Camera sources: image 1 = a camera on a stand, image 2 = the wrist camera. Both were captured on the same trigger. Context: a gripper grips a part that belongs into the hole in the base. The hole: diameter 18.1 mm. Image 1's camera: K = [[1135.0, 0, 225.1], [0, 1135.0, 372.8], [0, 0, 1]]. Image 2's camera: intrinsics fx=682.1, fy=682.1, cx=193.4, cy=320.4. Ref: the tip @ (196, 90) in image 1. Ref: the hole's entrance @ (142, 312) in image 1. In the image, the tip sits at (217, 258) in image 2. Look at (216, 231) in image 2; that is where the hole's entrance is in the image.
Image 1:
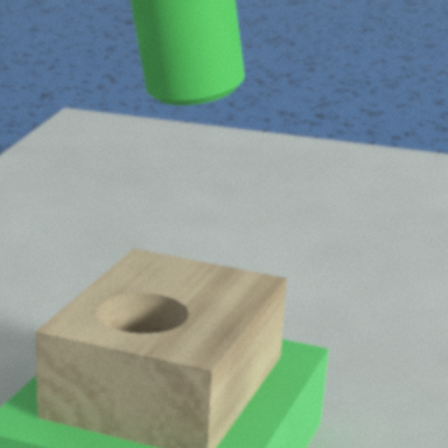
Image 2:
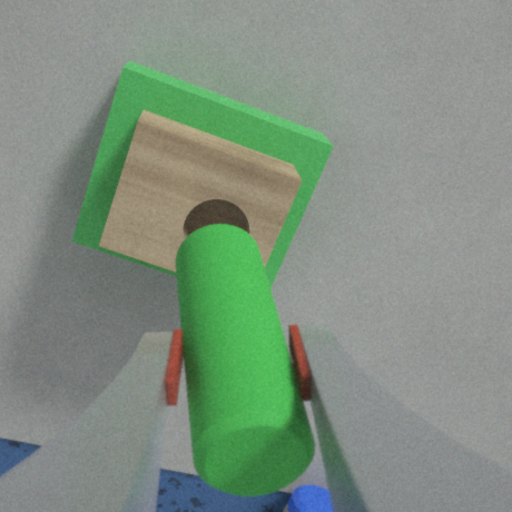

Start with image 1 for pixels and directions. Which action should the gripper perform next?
Tilt the part's tail end 11° to the right and 4° away from the viewer, pivoting on its tip. Move the part 0.88 cm to the left. Then guide it straight in.
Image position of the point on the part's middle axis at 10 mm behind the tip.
(187, 34)
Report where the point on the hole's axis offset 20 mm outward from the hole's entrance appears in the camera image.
(144, 216)
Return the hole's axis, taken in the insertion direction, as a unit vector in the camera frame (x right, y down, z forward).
[-0.05, 0.87, 0.48]
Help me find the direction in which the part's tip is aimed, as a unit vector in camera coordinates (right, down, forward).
[0.13, 0.83, 0.54]
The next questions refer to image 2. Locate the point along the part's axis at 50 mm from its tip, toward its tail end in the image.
(250, 432)
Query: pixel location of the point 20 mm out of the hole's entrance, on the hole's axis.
(217, 257)
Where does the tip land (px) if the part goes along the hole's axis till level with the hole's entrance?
(213, 200)
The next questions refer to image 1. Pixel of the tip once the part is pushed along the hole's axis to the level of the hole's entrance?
(187, 313)
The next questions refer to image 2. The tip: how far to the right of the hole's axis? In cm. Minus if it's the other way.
-0.02
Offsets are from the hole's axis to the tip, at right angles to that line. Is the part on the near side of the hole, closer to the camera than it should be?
Yes
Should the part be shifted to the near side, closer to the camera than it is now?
No
